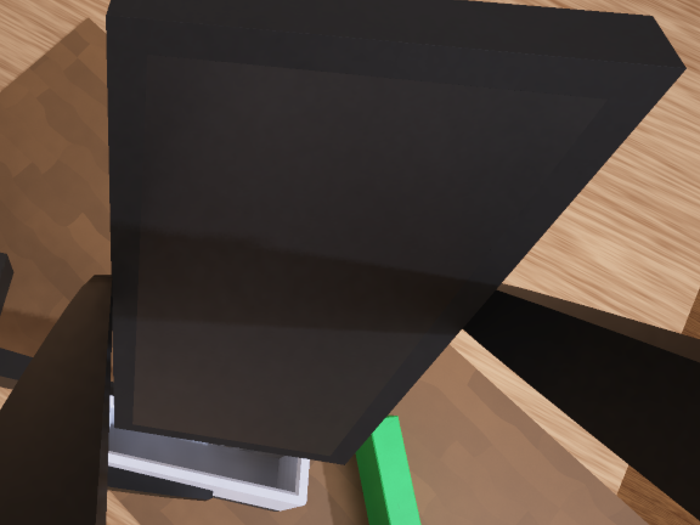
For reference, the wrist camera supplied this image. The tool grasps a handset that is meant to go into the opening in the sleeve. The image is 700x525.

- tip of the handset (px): (228, 428)
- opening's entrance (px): (200, 448)
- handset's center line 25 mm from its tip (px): (241, 392)
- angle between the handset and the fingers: 51°
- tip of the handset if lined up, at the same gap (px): (222, 422)

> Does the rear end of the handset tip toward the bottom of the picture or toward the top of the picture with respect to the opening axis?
up

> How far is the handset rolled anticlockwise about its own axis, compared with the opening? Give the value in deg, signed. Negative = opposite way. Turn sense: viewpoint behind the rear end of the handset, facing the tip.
2

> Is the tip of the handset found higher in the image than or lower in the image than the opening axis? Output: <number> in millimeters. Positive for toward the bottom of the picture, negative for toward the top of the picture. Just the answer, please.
1.7

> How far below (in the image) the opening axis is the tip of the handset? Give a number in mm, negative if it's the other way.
1.7

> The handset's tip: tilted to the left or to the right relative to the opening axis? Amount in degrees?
1° right

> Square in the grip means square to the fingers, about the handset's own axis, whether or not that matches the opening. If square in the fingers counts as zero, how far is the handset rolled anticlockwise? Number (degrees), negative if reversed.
-9
